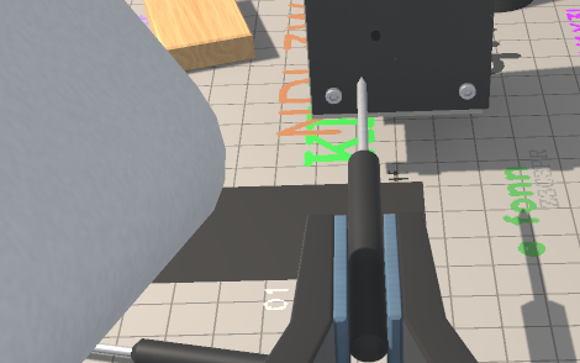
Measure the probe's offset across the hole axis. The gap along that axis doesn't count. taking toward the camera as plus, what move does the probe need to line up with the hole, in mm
+2 mm
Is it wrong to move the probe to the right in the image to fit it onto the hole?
No
